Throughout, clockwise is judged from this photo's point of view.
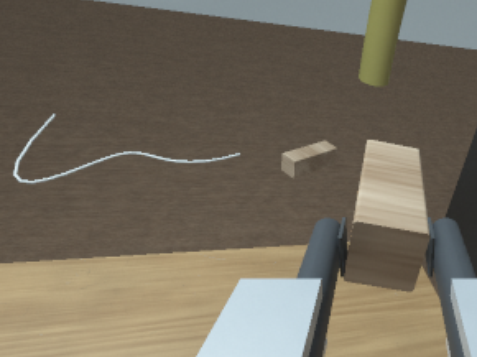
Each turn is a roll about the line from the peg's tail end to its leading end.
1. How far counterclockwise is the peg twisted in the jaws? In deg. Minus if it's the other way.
-11
